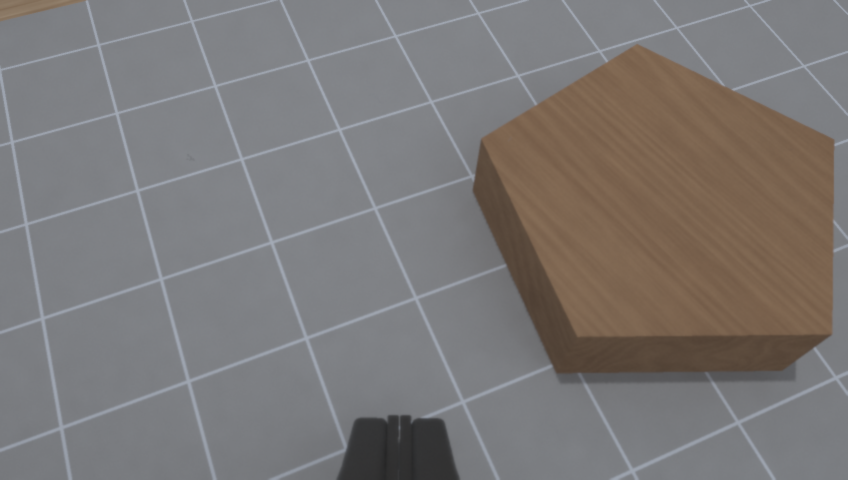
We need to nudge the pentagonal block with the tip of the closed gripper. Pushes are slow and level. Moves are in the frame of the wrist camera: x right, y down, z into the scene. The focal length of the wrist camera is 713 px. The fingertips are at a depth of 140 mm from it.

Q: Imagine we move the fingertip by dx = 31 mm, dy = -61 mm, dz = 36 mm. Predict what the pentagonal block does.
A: It slides, and turns clockwise by about 20° (seen from above).

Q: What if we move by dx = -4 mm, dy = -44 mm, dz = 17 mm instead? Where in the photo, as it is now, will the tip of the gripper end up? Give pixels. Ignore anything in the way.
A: [384, 220]

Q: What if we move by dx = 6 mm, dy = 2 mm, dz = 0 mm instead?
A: [431, 455]
